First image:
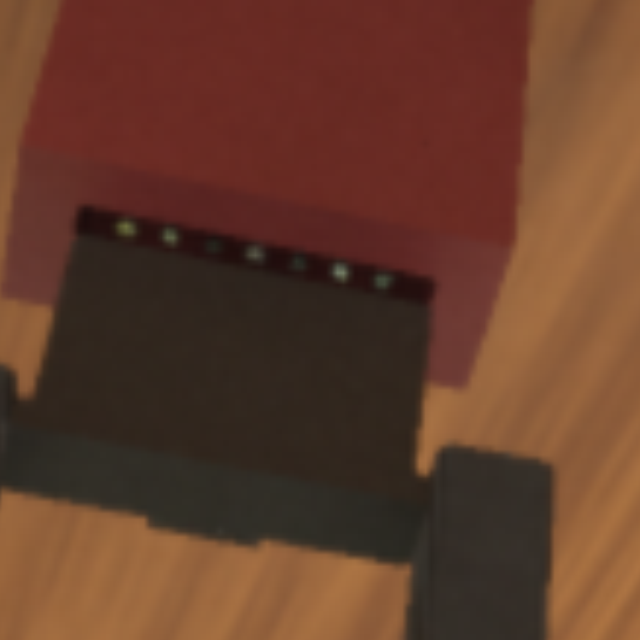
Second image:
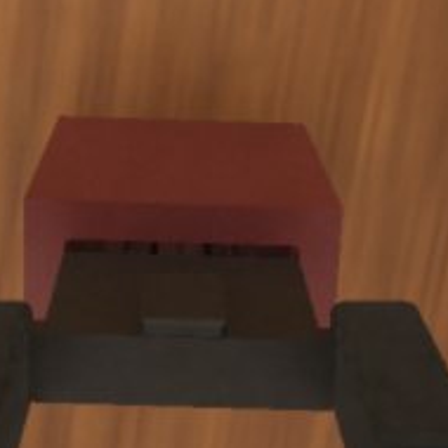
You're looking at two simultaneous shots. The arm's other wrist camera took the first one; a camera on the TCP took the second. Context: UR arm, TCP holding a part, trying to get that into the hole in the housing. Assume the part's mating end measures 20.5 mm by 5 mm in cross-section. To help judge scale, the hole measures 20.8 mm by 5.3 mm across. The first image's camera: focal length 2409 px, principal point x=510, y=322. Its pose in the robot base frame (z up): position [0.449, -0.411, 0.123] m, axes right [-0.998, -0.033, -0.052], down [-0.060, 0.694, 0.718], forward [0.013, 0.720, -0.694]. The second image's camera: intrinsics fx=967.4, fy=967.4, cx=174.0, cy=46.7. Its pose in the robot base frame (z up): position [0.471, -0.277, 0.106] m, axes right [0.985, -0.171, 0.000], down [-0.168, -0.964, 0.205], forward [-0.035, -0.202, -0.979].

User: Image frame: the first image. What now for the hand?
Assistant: It's lined up and straight, so push it straight in.
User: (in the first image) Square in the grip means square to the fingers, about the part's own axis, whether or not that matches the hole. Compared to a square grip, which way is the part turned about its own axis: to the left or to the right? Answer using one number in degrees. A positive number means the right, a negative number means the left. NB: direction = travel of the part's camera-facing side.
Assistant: +2
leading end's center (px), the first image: x=249, y=296
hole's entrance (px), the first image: x=252, y=273
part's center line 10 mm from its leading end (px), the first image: x=225, y=428
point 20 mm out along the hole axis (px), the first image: x=203, y=546
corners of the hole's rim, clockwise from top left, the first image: x=76, y=203, x=439, y=278, x=420, y=340, x=67, y=267
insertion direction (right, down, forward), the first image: [0.05, -0.72, 0.69]
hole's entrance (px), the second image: x=181, y=270
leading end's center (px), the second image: x=180, y=280
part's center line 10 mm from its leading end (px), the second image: x=181, y=338
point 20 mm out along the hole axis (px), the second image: x=182, y=396
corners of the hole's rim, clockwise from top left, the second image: x=64, y=238, x=299, y=245, x=296, y=301, x=63, y=294
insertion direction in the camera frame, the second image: [0.00, -0.21, 0.98]
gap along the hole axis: 1.9 mm
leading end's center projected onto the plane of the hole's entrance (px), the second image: x=180, y=271
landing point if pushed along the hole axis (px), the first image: x=253, y=272
